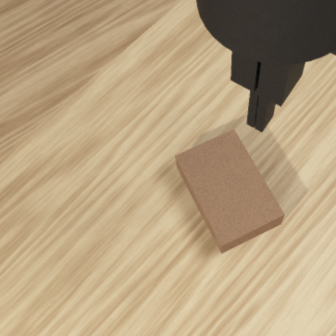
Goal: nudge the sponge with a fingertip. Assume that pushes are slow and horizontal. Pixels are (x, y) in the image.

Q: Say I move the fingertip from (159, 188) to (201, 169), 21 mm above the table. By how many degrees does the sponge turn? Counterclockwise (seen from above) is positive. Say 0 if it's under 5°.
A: -20
